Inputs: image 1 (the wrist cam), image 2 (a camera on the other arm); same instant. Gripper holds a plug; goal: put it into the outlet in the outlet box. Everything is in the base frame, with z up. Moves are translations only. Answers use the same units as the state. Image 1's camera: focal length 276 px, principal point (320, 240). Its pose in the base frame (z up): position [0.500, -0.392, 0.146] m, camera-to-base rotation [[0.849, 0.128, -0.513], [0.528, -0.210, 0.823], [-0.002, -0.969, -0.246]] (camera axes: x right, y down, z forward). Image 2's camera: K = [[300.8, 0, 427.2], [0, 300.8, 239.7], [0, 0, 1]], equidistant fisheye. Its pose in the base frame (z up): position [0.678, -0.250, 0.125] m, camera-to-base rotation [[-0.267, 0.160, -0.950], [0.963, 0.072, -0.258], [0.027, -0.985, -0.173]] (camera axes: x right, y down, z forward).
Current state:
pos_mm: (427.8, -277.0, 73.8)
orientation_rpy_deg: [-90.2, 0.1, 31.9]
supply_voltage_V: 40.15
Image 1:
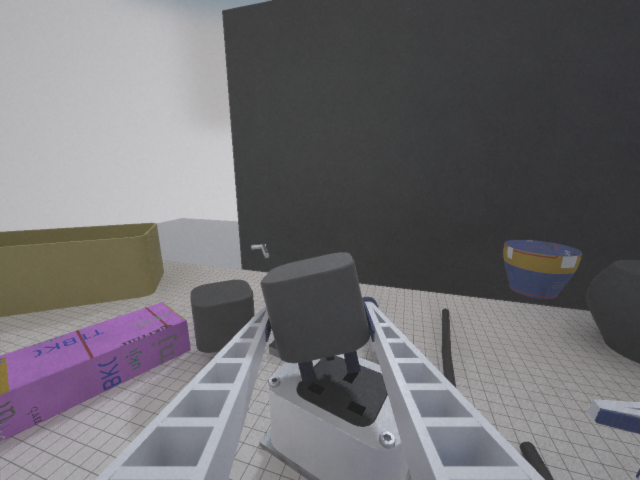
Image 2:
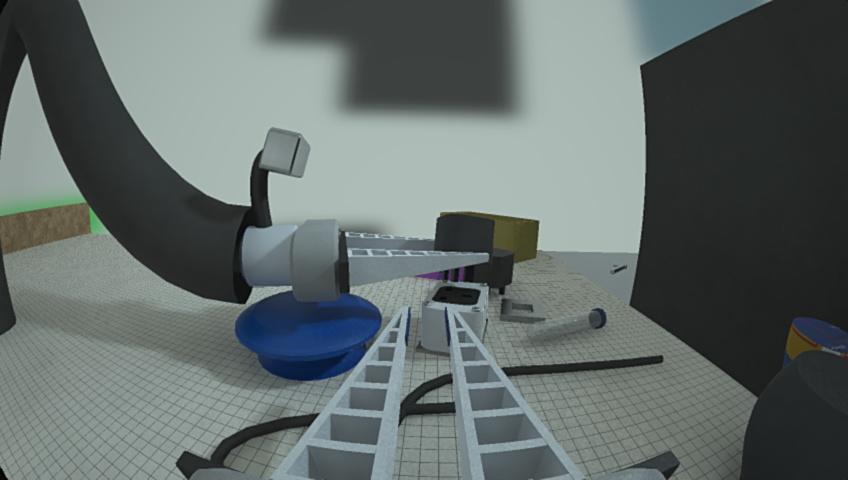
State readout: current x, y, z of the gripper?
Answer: (427.8, -277.0, 73.8)
